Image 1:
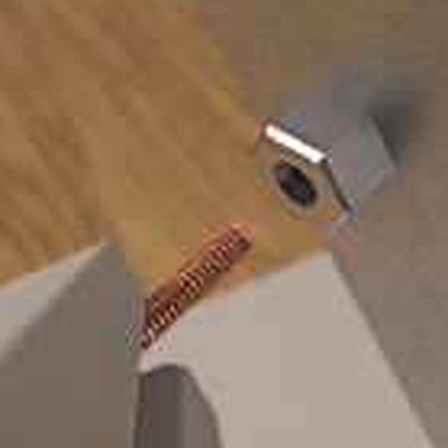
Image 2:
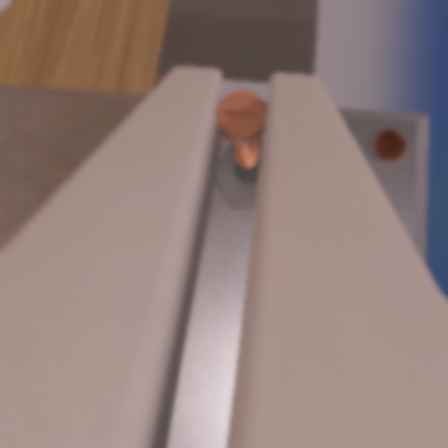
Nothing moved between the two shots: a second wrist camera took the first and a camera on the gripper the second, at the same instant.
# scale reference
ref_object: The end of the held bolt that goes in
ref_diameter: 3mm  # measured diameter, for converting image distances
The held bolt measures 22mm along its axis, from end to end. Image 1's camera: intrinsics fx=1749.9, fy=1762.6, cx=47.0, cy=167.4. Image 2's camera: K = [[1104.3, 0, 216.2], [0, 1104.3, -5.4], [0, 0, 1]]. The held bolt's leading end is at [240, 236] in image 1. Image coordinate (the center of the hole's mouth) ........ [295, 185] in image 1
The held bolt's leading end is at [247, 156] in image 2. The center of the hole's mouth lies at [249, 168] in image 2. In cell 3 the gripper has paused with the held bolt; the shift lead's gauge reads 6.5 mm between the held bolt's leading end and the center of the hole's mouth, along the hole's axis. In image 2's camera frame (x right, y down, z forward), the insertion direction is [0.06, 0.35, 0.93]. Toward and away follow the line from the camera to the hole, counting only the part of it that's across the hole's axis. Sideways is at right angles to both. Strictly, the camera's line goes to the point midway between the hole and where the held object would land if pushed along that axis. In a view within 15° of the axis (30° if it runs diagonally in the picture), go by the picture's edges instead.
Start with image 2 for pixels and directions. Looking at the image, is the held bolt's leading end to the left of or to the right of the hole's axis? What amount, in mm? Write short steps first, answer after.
Tip at [247, 156], hole at [249, 168]
Gap along the axis ≈ 6.5 mm
Pushed straight in, it lands at [249, 166]
Its miss has a component of 0.5 px to the left
Scale that way ≈ 7.43 px/mm
Offset = 0.5 / 7.43 = 0.1 mm
=> 0.1 mm left
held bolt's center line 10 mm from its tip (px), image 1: [152, 318]
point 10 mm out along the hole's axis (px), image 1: [211, 263]
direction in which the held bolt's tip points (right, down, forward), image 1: [0.70, -0.58, 0.42]
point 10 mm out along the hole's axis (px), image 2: [247, 152]
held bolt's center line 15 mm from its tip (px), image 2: [243, 128]
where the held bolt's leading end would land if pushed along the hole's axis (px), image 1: [294, 186]
